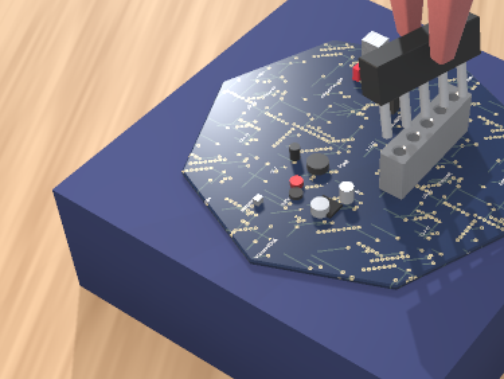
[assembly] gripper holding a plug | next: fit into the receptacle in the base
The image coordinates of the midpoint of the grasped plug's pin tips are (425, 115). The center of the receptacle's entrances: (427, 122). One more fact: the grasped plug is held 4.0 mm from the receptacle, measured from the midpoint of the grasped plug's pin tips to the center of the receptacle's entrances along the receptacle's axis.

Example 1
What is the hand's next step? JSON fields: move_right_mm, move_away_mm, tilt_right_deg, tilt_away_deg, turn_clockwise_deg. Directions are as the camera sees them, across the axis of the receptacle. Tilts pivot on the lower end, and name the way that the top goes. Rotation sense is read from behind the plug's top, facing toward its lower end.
{"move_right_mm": 0.6, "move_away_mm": 0.9, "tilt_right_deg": 8, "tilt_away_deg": -8, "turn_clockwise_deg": -16}
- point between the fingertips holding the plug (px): (425, 47)
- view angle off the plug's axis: 57°
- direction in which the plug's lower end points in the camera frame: [0.08, 0.73, 0.68]
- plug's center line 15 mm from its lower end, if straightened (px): (428, 78)
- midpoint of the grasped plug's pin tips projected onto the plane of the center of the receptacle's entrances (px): (425, 124)
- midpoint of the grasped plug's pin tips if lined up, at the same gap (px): (427, 113)
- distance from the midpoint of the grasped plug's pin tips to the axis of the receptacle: 0.0011 m
